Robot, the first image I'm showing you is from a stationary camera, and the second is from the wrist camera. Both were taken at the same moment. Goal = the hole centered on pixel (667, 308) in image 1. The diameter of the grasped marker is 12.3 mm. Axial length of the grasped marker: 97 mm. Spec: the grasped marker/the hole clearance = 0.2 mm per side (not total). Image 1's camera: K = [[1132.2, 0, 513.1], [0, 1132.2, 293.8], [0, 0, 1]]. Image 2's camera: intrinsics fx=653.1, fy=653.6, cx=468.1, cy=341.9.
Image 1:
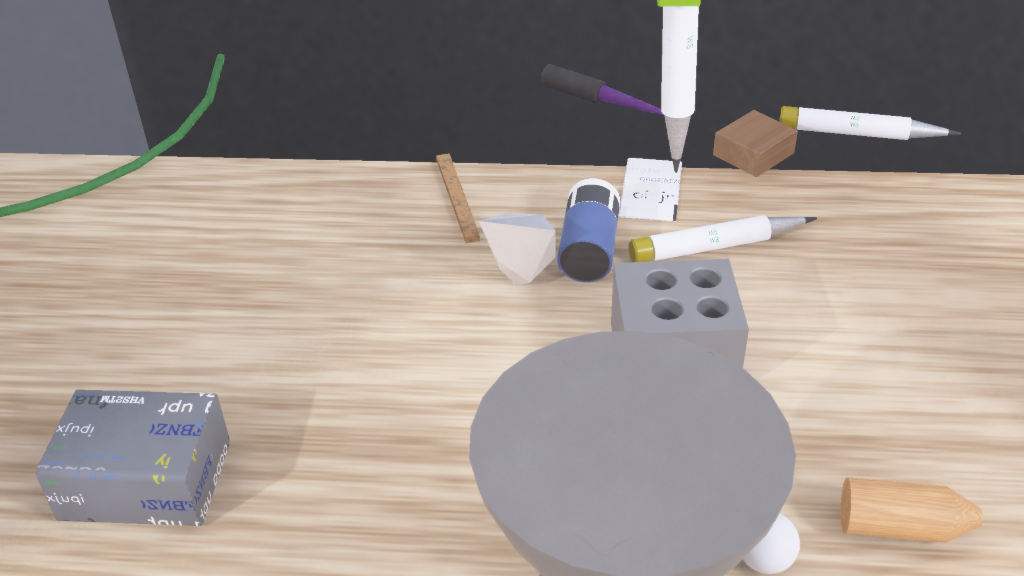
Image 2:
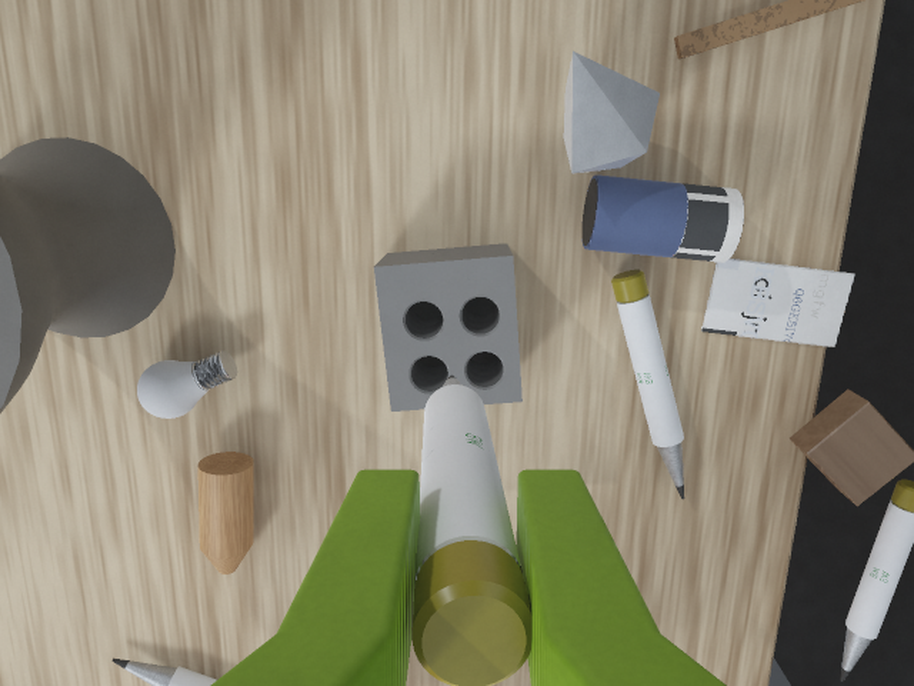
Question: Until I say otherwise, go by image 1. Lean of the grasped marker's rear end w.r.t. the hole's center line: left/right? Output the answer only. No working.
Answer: Left

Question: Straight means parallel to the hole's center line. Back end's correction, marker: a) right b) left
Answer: a

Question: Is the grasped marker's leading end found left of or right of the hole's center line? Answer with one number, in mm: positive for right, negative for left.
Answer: -1.3

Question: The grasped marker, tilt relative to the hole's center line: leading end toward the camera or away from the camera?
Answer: Toward

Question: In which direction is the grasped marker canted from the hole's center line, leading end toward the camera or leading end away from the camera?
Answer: Toward

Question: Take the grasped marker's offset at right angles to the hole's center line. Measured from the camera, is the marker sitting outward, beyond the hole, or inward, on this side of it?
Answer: Outward

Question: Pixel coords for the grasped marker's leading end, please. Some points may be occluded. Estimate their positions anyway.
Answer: (676, 171)

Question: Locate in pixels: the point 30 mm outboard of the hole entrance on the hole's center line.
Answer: (672, 252)

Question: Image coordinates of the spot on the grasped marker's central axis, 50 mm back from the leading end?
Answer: (679, 54)

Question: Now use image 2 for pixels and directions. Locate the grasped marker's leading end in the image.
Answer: (451, 377)

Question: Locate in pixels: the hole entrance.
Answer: (424, 320)

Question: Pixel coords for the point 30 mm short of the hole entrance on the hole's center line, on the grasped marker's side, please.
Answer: (417, 344)

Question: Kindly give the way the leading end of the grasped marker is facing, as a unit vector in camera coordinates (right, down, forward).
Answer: [-0.05, -0.22, 0.98]

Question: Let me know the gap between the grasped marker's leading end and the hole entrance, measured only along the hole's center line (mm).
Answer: 61.3 mm

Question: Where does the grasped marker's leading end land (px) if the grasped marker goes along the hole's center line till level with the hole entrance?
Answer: (456, 320)

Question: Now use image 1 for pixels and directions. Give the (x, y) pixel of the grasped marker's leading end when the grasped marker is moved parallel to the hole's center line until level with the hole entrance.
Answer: (665, 291)

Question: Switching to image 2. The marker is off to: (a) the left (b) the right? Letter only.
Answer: b
